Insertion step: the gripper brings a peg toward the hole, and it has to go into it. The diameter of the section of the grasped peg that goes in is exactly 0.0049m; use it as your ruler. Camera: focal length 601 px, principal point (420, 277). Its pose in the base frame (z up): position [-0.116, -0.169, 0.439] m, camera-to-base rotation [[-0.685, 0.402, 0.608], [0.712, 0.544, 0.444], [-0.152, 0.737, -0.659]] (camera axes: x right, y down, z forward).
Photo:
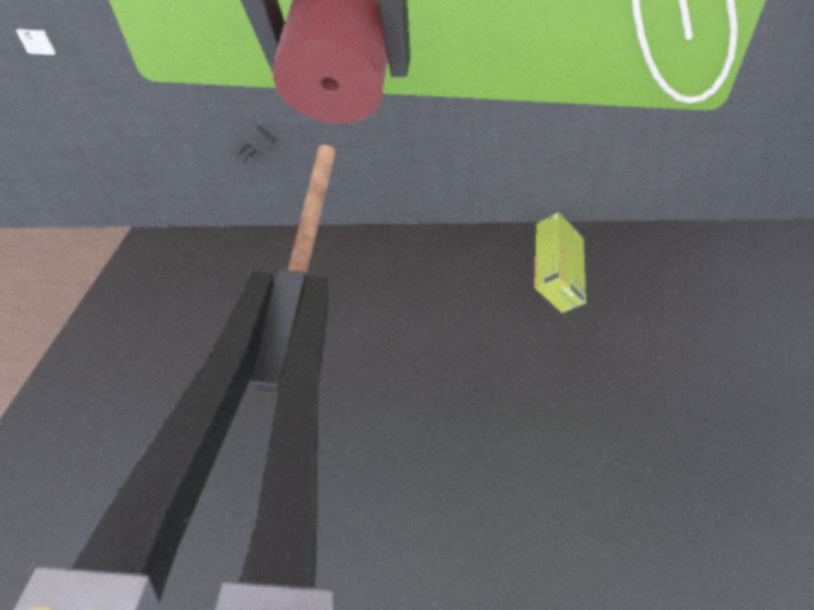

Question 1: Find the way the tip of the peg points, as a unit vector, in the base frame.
[-0.19, -0.21, -0.96]
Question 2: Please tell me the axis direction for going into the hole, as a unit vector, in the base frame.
[-0.14, -0.21, -0.97]
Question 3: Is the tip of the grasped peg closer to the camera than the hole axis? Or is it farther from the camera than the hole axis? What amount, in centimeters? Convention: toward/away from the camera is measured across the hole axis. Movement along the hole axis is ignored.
Farther, 0.23 cm
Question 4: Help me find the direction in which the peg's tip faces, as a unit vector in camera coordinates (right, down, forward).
[0.13, -0.90, 0.42]
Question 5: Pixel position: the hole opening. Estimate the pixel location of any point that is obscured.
(329, 85)
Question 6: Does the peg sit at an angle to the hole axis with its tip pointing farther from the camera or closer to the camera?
Closer
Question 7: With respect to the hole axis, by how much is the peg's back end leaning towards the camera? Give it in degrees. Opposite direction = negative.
-2
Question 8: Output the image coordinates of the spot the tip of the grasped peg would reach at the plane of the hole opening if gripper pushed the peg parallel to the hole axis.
(338, 93)
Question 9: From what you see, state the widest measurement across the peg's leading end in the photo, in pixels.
17 px
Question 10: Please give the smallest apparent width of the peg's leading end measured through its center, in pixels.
10 px
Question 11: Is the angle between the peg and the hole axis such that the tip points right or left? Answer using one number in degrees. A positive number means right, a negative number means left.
1
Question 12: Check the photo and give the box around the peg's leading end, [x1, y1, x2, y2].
[318, 145, 335, 155]
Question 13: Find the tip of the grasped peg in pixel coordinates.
(326, 150)
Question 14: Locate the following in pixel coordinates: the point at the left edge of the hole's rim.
(320, 82)
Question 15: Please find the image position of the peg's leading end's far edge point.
(325, 155)
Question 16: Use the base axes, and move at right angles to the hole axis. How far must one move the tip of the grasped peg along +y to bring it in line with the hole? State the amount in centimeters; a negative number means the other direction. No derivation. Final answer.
-0.39
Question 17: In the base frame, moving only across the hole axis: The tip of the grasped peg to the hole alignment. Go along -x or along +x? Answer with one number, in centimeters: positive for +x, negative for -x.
-0.06
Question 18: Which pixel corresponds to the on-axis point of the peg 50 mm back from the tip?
(289, 305)
